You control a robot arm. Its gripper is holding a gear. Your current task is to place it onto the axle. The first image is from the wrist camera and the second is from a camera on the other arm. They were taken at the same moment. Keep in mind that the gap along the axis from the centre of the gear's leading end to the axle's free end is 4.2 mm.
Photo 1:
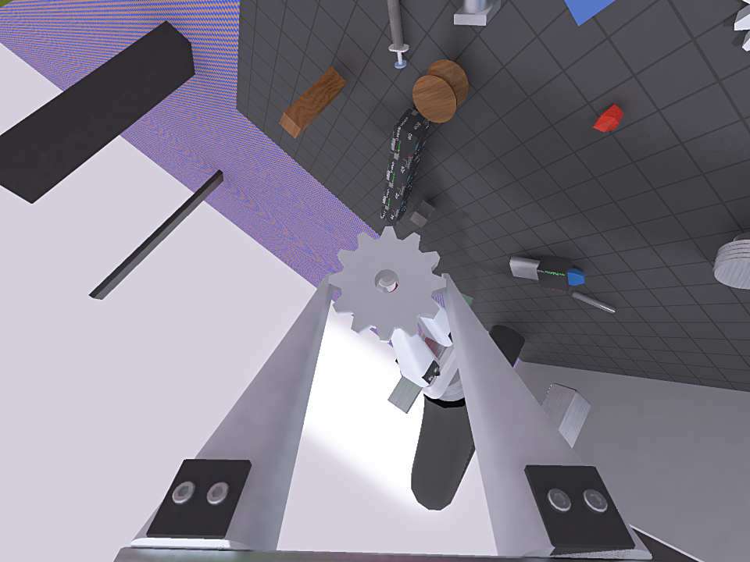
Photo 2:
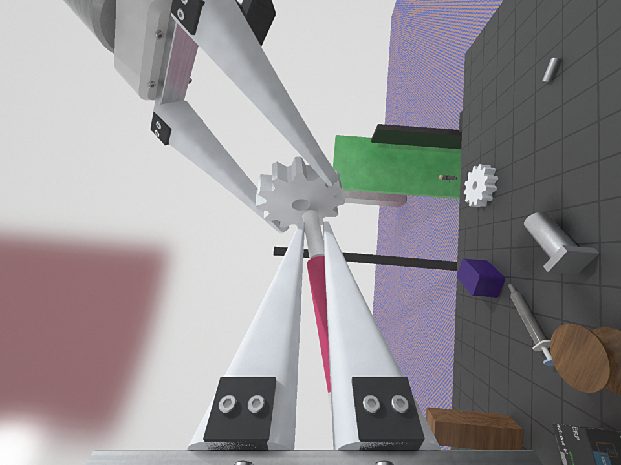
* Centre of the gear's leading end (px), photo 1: [387, 287]
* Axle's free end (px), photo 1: [386, 276]
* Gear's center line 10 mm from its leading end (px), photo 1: [386, 282]
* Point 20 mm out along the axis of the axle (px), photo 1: [386, 270]
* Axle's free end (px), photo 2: [309, 212]
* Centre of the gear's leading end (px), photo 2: [300, 205]
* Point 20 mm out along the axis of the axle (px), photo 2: [305, 188]
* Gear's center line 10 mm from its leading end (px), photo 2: [300, 193]
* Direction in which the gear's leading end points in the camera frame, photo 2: [0.09, 0.84, -0.53]
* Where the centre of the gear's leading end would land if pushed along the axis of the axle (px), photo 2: [301, 210]
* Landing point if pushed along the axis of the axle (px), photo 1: [387, 288]
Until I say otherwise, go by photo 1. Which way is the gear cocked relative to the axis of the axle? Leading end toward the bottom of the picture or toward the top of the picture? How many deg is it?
7° down
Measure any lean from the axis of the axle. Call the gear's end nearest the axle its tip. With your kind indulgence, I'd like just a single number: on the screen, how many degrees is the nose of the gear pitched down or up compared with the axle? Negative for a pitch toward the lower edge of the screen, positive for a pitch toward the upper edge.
-7°
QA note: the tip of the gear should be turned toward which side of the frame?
Left
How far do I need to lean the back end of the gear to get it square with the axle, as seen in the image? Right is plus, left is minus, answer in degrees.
2°
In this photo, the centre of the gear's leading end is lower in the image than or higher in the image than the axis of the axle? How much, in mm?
6.6 mm lower
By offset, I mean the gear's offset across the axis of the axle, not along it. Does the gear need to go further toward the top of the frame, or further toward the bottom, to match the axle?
Further toward the top
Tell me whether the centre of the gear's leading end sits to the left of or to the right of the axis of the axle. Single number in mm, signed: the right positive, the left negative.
0.5
